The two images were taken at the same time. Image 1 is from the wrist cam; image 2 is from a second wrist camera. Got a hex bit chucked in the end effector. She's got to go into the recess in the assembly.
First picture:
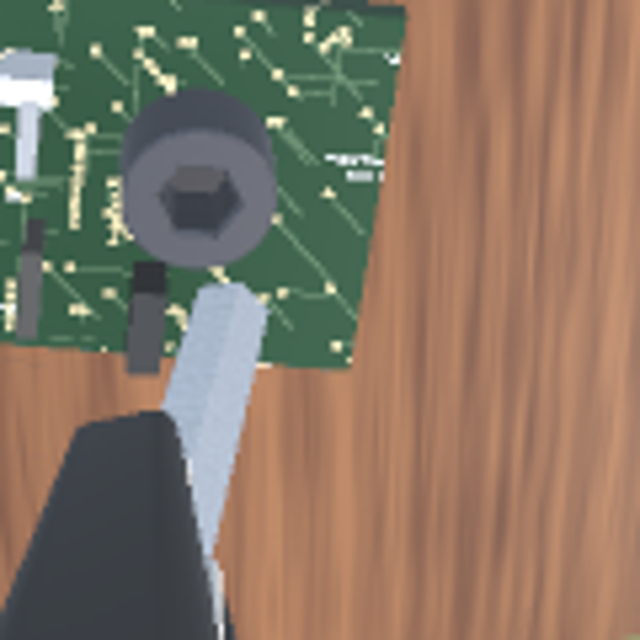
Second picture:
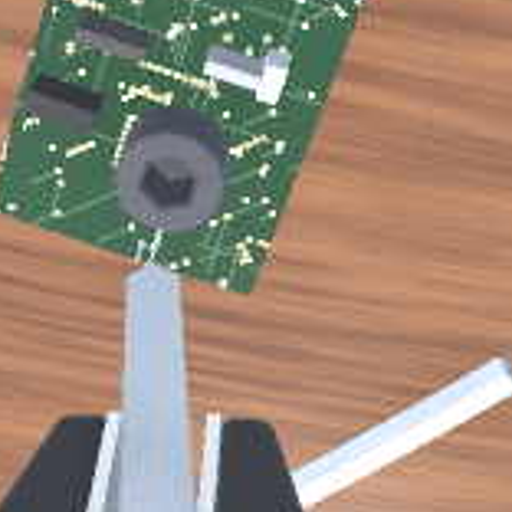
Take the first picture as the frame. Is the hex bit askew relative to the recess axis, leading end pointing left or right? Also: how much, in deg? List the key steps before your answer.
Leading end at (228, 314)
20 mm back along its center line: (201, 413)
If it were straight, that would be at (235, 435)
The difference has a component of 32.3 px left
At about 11.66 px/mm, that's 32.3 / 11.66 = 2.8 mm
Its tail end leans asin(2.8 / 20) = 8° that way, so its leading end points right
So: right, 8°
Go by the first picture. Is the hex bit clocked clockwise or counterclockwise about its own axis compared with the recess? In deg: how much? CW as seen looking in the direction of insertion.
counterclockwise, 19°
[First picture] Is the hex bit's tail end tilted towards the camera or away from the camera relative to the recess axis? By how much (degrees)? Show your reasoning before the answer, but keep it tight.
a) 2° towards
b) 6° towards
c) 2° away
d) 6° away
Leading end at (228, 314)
20 mm back along its center line: (201, 413)
If it were straight, that would be at (235, 435)
The difference has a component of 21.4 px towards the camera
At about 9.63 px/mm, that's 21.4 / 9.63 = 2.2 mm
Its tail end leans asin(2.2 / 20) = 6° that way, so its leading end points away from the camera
So: b
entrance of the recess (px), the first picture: (198, 201)
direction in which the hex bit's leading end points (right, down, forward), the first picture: [0.15, -0.43, 0.89]
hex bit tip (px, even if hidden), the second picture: (153, 288)
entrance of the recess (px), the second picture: (168, 184)
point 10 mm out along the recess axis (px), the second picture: (160, 215)
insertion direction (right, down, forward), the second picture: [0.02, -0.26, 0.97]
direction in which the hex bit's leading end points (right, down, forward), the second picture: [-0.11, -0.14, 0.98]
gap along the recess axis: 25.6 mm
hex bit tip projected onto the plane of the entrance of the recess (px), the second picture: (175, 200)
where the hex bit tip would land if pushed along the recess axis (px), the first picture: (221, 189)
